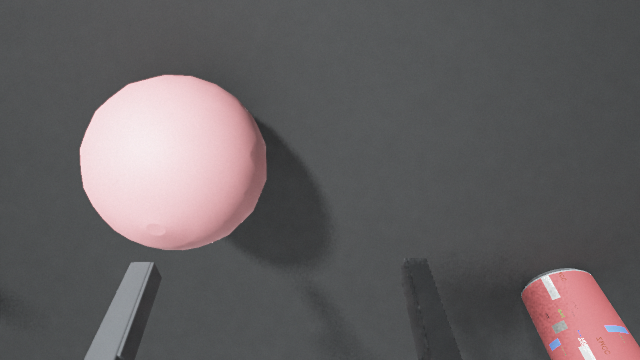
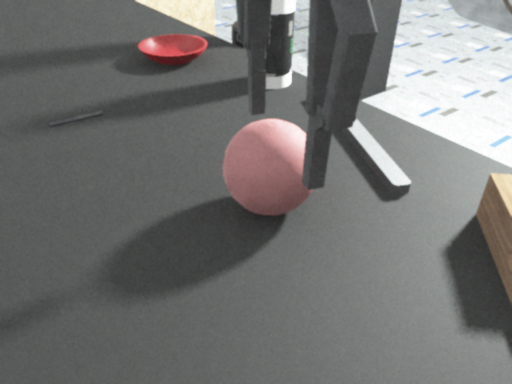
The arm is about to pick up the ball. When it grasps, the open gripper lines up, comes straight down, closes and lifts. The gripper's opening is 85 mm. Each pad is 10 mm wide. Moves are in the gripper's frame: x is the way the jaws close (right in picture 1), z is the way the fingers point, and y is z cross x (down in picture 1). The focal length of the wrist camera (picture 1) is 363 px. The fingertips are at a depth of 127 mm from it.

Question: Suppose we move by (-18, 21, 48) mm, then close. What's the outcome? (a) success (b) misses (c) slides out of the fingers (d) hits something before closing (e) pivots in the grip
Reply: d

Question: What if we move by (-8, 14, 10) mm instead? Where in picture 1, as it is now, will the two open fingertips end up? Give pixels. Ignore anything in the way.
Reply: (155, 268) and (370, 264)

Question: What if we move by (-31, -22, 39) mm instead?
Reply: (89, 150) and (312, 149)

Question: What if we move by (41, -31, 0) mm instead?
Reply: (271, 206) and (556, 203)

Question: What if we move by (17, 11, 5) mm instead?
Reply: (216, 274) and (438, 270)

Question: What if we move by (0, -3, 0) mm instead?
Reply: (156, 265) and (402, 261)

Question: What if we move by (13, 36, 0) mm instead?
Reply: (215, 319) and (418, 315)

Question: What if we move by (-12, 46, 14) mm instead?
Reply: (170, 300) and (353, 297)
